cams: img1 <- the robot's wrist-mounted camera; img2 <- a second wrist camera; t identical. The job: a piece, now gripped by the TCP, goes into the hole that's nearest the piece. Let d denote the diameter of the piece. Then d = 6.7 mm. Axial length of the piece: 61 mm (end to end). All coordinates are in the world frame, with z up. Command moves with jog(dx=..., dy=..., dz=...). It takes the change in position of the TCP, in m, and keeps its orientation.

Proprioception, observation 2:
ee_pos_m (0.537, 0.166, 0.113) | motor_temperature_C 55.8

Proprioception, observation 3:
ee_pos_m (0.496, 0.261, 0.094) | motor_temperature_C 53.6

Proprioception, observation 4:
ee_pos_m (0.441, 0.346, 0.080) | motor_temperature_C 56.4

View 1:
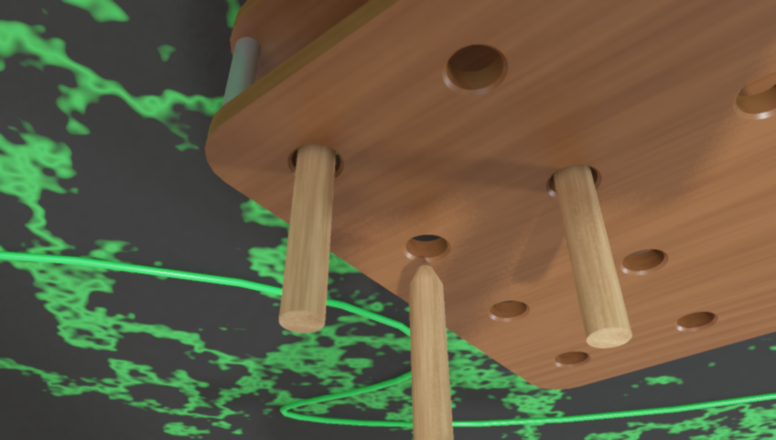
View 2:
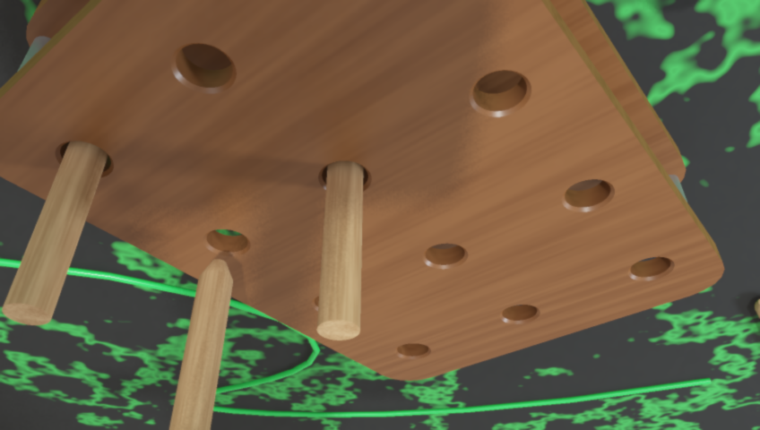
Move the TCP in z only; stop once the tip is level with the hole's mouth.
jog(dx=0.000, dy=0.000, dz=-0.006)
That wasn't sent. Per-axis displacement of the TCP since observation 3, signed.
(-0.055, 0.085, -0.014)
